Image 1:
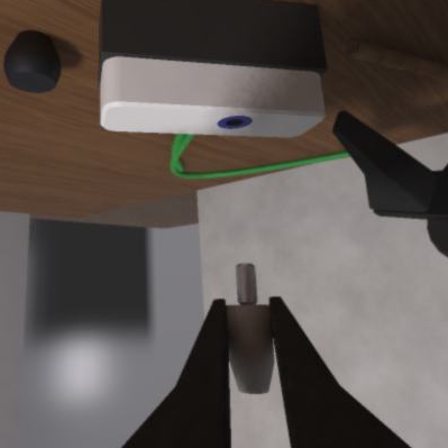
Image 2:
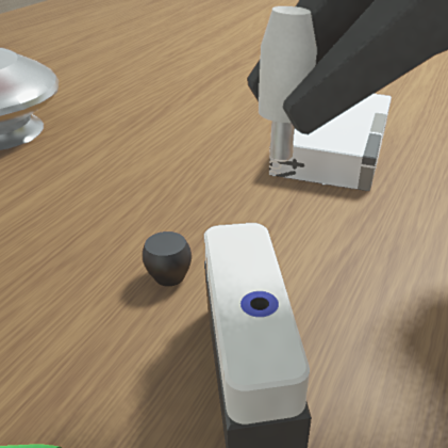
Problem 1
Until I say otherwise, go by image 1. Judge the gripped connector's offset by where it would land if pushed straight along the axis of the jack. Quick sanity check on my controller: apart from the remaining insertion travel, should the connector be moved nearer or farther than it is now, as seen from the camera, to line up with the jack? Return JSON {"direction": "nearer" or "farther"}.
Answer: {"direction": "farther"}
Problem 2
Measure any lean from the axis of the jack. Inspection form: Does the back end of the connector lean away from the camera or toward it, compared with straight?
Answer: The back end leans 3° toward the camera.
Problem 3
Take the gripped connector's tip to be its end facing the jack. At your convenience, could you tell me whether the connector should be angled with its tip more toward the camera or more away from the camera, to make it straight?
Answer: Toward
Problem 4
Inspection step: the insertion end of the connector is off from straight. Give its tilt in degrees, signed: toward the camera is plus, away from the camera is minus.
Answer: -3°
